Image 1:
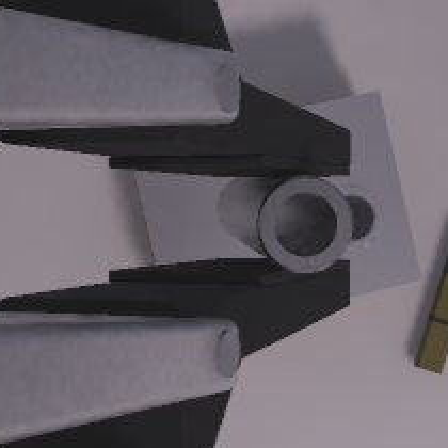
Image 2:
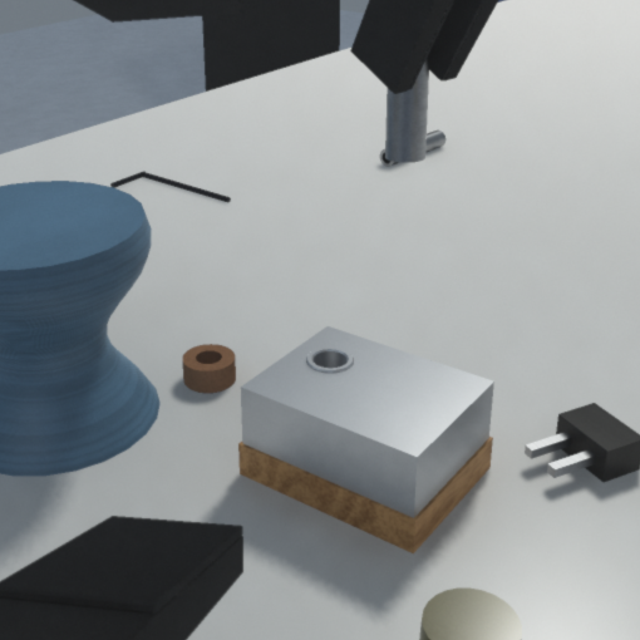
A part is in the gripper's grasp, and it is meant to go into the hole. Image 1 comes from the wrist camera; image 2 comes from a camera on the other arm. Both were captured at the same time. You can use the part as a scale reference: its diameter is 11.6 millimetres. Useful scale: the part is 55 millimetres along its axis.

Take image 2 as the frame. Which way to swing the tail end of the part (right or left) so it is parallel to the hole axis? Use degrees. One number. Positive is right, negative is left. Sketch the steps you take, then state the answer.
Tip at (405, 157)
10 mm back along its center line: (406, 123)
If it were straight, that would be at (406, 123)
The difference has a component of 0.2 px left
At about 3.54 px/mm, that's 0.2 / 3.54 = 0.1 mm
Its tail end leans asin(0.1 / 10) = 1° that way, so its tip points right
Final answer: 1
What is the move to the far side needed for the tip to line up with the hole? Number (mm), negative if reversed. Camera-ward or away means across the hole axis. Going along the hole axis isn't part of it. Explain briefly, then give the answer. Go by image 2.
Tip at (405, 157), hole at (330, 358)
Gap along the axis ≈ 82.5 mm
Pushed straight in, it lands at (395, 399)
Its miss has a component of 38.8 px to the near side
Scale that way ≈ 1.57 px/mm
Offset = 38.8 / 1.57 = 24.7 mm
Final answer: 24.7
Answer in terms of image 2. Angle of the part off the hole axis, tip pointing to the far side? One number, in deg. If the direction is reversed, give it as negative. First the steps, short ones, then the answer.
Tip at (405, 157)
10 mm back along its center line: (406, 123)
If it were straight, that would be at (406, 123)
The difference has a component of 0.6 px to the far side
At about 1.04 px/mm, that's 0.6 / 1.04 = 0.6 mm
Its tail end leans asin(0.6 / 10) = 3° that way, so its tip points to the near side
Final answer: -3
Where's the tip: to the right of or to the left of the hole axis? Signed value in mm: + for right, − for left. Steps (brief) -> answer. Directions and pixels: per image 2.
Tip at (405, 157), hole at (330, 358)
Gap along the axis ≈ 82.5 mm
Pushed straight in, it lands at (395, 399)
Its miss has a component of 65.9 px right
Scale that way ≈ 2.99 px/mm
Offset = 65.9 / 2.99 = 22.0 mm
Final answer: 22.0
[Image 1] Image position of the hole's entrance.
(352, 217)
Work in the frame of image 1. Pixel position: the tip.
(250, 208)
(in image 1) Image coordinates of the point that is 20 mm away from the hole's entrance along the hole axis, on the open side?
(367, 218)
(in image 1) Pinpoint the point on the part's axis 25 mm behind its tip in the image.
(270, 214)
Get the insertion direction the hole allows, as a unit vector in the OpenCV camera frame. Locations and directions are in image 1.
[-0.20, 0.00, 0.98]
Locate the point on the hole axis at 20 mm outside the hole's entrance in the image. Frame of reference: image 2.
(330, 307)
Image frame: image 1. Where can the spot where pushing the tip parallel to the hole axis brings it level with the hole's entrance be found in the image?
(226, 209)
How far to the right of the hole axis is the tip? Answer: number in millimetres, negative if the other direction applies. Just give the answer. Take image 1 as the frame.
-33.0
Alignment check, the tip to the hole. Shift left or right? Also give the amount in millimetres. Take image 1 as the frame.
33.0 mm right
